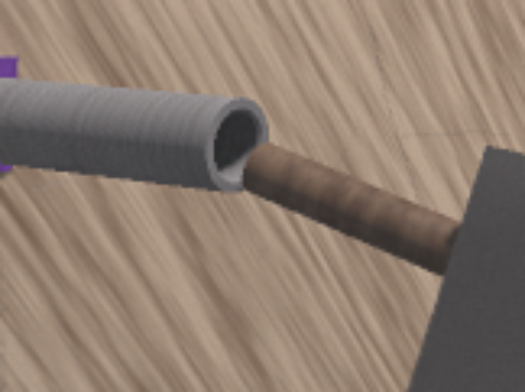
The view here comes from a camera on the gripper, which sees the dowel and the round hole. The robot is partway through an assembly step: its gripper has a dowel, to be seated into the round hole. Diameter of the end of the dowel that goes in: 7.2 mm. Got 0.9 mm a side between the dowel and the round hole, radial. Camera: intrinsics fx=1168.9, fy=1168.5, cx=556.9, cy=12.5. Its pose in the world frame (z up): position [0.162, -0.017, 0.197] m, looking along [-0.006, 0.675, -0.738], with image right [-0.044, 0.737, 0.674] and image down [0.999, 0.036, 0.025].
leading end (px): (259, 167)
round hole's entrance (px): (239, 145)
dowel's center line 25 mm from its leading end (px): (413, 232)
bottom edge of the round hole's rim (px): (233, 179)
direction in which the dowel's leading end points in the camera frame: [-0.88, -0.29, 0.38]
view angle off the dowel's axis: 57.2 degrees
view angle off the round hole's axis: 50.8 degrees
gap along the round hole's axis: 2.0 mm
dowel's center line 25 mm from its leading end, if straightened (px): (417, 185)
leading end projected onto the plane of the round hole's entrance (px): (248, 166)
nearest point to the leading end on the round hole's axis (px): (250, 146)
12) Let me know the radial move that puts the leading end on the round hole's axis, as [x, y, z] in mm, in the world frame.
[-3.0, -1.9, 0.8]
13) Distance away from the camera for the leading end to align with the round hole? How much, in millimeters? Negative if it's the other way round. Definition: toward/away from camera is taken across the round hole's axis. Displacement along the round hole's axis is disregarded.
-2.6
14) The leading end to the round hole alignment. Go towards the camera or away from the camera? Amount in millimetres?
towards, 2.6 mm
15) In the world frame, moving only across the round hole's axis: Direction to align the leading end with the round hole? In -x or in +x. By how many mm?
-x, 3.0 mm
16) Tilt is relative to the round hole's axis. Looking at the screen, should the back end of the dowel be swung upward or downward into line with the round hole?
upward
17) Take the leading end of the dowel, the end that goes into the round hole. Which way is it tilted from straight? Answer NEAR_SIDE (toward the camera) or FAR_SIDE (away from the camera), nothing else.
NEAR_SIDE
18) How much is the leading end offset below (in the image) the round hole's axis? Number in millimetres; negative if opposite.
2.6
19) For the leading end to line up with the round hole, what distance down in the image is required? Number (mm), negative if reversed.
-2.6
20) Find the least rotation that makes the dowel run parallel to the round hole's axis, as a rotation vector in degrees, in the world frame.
[2, -13, 6]
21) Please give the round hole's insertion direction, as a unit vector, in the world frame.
[0.00, -0.39, -0.92]
